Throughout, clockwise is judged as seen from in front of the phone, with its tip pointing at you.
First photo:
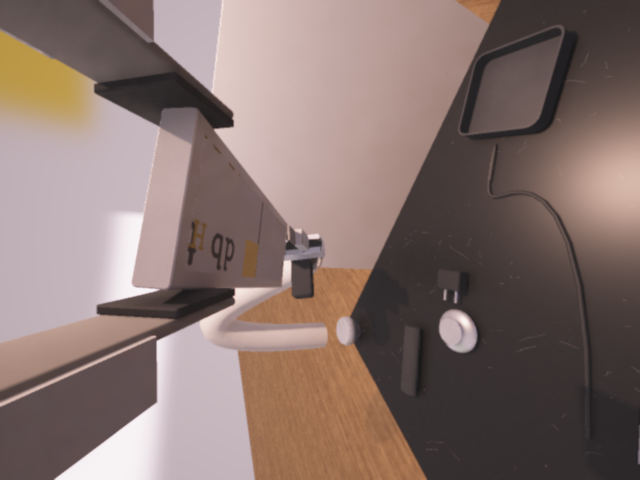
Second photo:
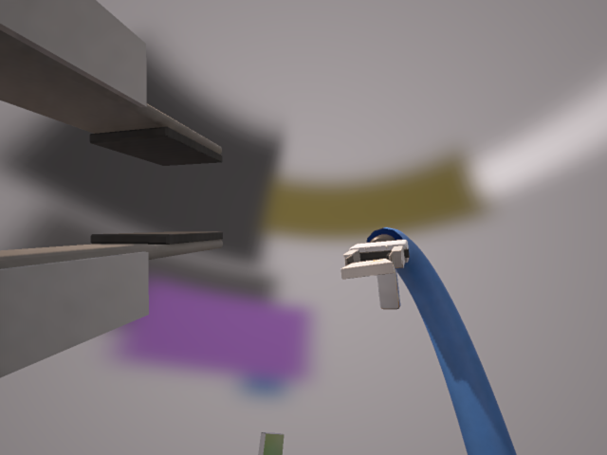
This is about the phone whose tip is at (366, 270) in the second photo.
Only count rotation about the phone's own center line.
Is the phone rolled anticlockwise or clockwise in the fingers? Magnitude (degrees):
anticlockwise, 4°
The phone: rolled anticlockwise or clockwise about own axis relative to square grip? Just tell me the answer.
anticlockwise
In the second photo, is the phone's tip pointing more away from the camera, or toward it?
toward
